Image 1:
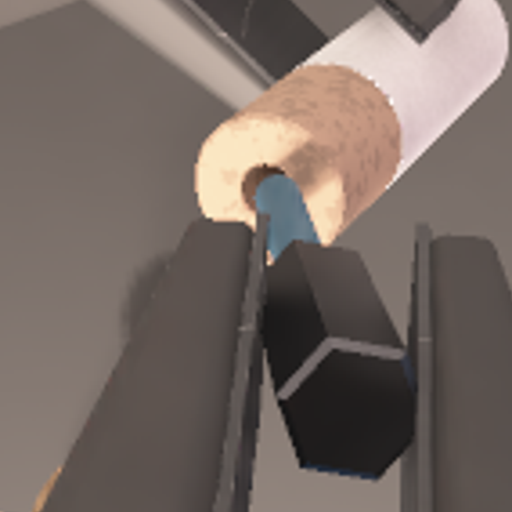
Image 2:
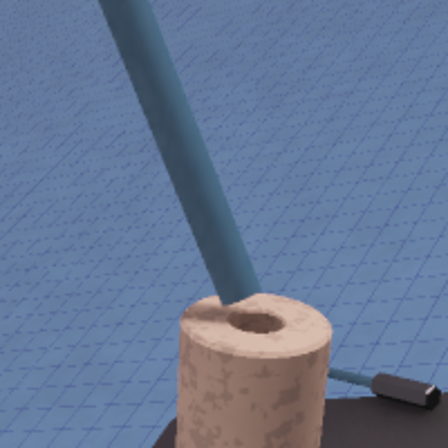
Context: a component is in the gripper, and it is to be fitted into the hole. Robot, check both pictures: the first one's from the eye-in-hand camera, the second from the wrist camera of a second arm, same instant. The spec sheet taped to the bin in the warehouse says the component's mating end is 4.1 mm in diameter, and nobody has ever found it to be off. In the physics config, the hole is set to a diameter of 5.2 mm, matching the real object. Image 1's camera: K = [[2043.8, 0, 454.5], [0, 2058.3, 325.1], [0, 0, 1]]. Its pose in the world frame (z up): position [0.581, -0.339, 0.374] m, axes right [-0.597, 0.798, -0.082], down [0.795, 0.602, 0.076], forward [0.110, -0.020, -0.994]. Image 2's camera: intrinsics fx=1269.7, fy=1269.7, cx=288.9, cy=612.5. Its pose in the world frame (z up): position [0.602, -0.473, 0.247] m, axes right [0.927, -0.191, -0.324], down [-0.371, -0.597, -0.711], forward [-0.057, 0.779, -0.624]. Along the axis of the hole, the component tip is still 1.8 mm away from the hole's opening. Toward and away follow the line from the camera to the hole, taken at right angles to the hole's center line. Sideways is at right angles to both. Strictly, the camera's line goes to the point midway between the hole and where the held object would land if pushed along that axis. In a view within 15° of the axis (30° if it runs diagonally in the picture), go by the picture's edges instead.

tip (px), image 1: [278, 197]
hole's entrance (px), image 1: [267, 192]
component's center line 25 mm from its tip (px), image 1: [299, 259]
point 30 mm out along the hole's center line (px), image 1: [113, 327]
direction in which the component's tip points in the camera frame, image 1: [-0.15, -0.25, 0.96]
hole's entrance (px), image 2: [256, 320]
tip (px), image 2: [241, 297]
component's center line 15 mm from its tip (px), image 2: [178, 138]
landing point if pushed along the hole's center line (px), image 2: [240, 315]
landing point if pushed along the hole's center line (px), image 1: [285, 190]
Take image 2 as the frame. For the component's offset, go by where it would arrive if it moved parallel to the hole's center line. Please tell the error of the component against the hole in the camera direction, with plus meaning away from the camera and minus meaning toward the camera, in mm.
+1.0 mm
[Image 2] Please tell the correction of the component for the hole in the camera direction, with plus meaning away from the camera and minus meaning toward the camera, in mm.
-1.0 mm
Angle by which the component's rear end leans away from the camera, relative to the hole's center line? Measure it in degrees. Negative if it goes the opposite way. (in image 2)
13
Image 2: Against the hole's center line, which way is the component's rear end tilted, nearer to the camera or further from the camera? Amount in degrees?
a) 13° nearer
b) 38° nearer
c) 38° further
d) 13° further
d
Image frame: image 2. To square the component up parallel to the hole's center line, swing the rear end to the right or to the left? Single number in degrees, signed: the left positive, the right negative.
-26
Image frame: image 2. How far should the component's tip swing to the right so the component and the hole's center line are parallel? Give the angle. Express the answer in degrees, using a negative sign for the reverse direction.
-26
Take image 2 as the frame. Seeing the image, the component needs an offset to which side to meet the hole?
The right
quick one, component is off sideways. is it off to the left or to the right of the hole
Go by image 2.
to the left
